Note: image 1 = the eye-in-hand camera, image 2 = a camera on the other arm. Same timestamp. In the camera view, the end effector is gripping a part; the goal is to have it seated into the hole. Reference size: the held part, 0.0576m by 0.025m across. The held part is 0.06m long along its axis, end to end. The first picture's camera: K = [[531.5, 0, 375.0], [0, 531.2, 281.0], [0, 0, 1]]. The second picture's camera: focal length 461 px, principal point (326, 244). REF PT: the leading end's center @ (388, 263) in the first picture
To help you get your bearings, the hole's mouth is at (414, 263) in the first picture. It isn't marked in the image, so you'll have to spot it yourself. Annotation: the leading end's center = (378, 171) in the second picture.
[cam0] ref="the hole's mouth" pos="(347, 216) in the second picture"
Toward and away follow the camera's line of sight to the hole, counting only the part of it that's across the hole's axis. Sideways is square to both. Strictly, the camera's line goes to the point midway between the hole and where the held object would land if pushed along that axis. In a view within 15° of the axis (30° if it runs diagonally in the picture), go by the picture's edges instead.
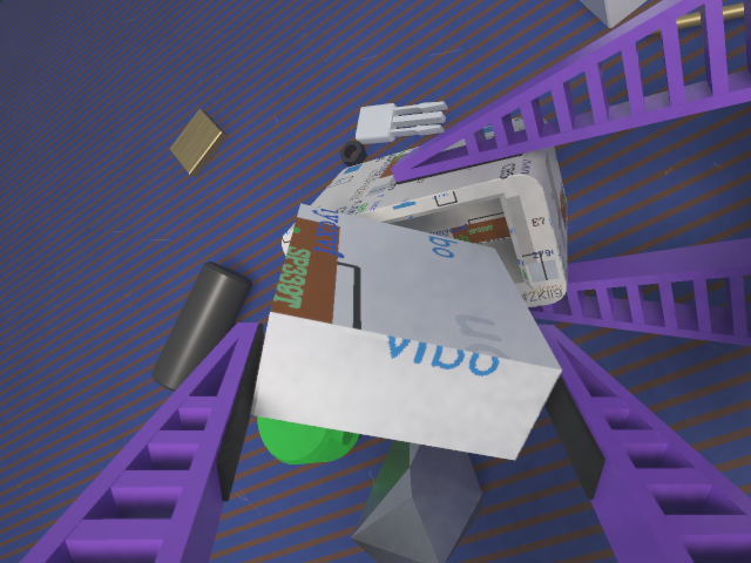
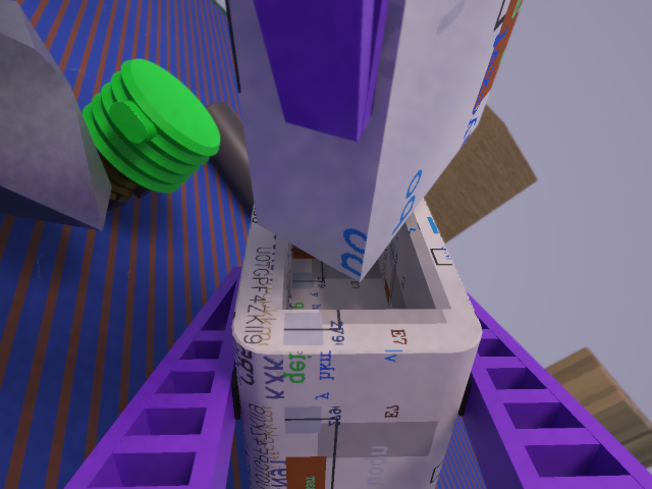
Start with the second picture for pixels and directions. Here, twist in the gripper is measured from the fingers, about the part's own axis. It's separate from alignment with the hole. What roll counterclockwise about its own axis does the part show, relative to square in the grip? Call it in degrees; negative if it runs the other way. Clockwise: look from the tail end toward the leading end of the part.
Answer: -12.9
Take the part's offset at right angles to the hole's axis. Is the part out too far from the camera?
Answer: Yes
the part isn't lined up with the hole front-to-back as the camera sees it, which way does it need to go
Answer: forward, toward the camera
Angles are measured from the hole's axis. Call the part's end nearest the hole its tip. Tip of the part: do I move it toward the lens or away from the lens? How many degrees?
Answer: Toward the lens, 19.4°
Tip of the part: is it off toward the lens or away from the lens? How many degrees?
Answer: Away from the lens, 19.4°
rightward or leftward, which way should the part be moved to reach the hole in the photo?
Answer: leftward
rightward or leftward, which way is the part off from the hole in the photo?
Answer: rightward
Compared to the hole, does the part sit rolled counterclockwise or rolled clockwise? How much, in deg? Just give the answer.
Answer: 35.8° clockwise
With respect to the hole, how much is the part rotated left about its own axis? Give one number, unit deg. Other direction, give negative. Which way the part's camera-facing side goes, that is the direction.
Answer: 35.8
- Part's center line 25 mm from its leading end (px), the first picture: (393, 306)
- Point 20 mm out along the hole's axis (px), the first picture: (398, 299)
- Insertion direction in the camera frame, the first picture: [0.29, -0.54, 0.79]
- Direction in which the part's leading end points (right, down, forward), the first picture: [-0.03, -0.47, 0.88]
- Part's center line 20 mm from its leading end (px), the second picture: (390, 98)
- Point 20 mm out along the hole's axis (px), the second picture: (352, 135)
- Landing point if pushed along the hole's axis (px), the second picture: (374, 209)
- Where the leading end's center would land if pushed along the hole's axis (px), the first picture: (397, 246)
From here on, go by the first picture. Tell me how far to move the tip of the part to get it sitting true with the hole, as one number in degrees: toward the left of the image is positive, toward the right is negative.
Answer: -14.9°
